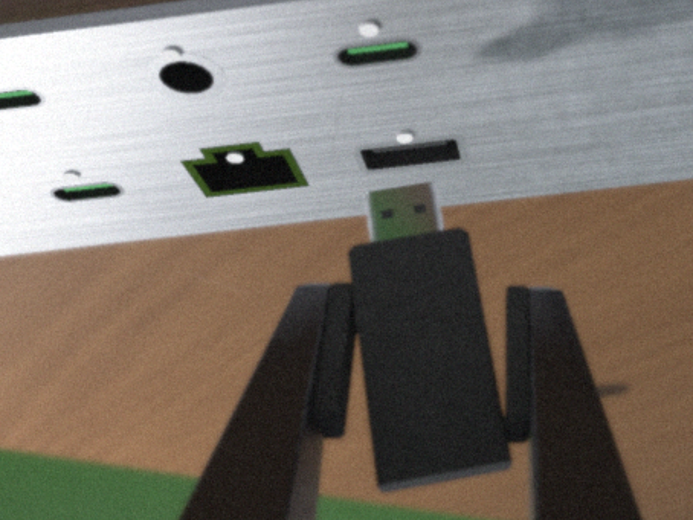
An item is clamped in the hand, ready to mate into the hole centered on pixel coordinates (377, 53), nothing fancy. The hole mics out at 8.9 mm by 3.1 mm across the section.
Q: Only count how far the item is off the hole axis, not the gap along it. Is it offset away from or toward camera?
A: Away
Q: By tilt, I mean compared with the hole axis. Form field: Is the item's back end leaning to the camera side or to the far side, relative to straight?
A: The back end leans 7° to the far side.
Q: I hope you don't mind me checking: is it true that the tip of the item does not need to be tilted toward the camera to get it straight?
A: Yes
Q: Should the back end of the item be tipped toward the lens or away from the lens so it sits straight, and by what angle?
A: Toward the lens, 7°
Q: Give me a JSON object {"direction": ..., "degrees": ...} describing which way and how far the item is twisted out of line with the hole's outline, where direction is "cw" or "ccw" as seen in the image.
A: {"direction": "cw", "degrees": 6}
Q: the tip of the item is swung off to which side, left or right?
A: left
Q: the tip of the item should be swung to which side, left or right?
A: right
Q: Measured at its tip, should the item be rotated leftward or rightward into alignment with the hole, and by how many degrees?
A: Rightward, 7°
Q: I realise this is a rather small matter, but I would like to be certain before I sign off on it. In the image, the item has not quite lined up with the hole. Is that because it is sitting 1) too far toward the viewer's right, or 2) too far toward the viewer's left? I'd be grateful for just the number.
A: 1
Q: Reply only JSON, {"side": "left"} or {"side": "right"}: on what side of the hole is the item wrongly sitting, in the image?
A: {"side": "right"}
